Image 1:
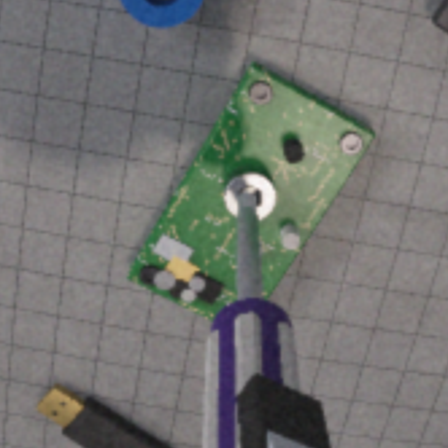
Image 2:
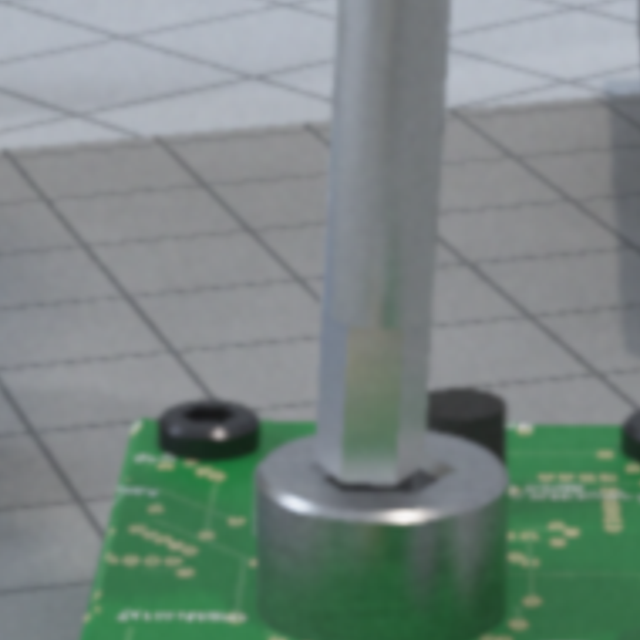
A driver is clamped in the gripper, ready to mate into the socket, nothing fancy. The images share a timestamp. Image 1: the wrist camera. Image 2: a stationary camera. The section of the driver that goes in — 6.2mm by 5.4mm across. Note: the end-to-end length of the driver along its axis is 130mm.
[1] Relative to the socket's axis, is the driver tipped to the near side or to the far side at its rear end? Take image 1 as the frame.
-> Far side
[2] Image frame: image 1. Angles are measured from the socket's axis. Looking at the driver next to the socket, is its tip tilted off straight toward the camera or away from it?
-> Its tip is tilted off toward the camera.
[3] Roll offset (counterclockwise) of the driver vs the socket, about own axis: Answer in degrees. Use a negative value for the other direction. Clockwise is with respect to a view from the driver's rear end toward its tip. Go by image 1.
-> 0
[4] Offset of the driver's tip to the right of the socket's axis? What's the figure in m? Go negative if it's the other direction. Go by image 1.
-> -0.0011
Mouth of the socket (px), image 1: (250, 198)
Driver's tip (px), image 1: (246, 200)
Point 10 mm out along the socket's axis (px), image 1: (251, 211)
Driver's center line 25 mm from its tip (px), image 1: (248, 244)
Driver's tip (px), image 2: (368, 467)
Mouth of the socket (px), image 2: (381, 469)
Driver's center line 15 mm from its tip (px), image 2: (381, 224)
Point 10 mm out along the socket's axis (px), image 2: (381, 303)
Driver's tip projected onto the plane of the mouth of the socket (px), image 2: (368, 474)
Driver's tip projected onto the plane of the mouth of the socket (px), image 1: (246, 199)
